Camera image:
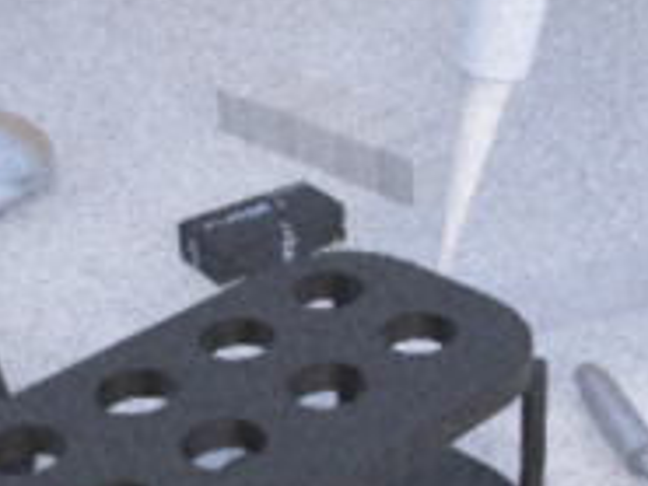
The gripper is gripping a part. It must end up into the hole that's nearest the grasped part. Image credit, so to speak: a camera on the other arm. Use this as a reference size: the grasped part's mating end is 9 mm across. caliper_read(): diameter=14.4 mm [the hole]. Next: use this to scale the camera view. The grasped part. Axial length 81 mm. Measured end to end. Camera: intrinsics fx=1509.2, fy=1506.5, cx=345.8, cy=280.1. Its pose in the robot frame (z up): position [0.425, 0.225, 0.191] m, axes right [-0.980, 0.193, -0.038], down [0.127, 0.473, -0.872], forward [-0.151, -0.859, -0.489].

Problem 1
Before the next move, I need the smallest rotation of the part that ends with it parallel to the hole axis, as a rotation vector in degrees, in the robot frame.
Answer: [6, 11, 0]
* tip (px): (439, 270)
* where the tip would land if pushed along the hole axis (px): (439, 333)

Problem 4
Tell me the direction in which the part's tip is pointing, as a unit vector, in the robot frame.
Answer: [0.19, -0.10, -0.98]
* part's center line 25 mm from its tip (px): (468, 148)

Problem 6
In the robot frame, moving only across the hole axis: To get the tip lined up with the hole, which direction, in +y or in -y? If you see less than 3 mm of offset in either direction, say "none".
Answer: none
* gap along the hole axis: 13.3 mm
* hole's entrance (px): (418, 331)
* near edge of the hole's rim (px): (418, 352)

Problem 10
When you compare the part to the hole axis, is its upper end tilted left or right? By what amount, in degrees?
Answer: 12 deg right
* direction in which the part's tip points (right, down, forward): [-0.17, 0.83, 0.54]

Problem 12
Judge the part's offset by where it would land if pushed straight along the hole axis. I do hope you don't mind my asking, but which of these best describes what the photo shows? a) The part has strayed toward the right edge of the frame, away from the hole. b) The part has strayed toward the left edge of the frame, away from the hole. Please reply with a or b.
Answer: a

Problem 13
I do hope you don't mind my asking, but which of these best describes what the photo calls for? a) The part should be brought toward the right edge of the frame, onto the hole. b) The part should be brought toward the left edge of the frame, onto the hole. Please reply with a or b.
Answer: b

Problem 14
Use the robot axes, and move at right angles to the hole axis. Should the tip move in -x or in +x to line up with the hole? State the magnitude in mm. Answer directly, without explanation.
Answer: 3.7 mm +x

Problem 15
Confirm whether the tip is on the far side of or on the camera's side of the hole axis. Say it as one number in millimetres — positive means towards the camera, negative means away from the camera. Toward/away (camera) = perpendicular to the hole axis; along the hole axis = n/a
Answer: +0.7

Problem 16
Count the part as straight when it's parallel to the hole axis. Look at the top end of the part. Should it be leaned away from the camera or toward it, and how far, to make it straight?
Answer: Away from the camera, 3 degrees

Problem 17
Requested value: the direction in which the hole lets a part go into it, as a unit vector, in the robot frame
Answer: [0.00, 0.00, -1.00]
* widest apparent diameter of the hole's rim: 78 px
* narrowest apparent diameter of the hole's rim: 40 px
